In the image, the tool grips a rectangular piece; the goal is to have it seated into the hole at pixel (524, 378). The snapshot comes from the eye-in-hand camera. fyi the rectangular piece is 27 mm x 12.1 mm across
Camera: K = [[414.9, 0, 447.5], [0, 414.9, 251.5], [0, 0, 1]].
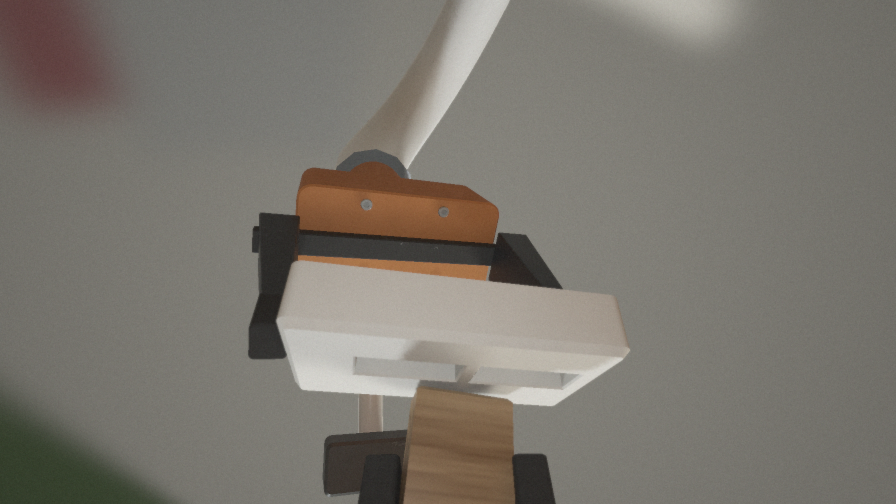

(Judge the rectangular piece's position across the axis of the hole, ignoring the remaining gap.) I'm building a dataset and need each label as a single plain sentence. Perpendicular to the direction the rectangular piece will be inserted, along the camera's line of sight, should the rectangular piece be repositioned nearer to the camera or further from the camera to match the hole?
It should be repositioned nearer to the camera.

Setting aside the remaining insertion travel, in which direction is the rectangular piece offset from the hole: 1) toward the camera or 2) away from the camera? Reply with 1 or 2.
2

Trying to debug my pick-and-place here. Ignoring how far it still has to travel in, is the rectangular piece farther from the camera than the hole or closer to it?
Farther

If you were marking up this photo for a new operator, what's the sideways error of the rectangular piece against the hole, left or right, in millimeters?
Left, 18 mm

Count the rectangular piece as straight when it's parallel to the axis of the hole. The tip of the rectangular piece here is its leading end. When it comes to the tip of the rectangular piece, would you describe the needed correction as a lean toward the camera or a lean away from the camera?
Toward

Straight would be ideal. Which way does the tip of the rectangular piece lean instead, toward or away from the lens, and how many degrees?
Away from the lens, 3.1°

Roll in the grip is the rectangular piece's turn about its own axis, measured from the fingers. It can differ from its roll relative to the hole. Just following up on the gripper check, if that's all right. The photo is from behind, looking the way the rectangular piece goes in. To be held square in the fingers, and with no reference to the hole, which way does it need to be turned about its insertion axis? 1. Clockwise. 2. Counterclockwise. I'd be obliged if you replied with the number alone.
2

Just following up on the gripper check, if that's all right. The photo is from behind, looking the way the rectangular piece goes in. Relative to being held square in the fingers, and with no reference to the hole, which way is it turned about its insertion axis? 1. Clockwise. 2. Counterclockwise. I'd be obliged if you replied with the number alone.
1

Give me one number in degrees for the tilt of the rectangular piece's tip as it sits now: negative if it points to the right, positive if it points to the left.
-3.5°

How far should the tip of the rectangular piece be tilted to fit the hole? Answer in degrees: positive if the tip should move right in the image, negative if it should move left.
-3.5°
